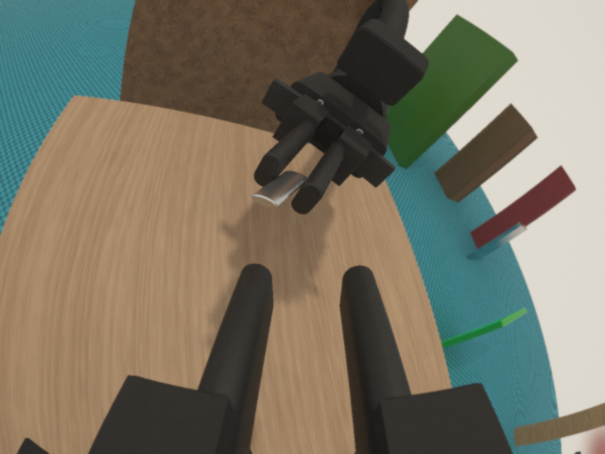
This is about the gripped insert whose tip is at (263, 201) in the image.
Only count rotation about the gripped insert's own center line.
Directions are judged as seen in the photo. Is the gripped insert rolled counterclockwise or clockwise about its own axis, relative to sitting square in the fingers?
Counterclockwise
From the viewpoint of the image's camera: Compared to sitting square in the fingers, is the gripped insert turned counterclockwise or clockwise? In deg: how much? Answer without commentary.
30° counterclockwise
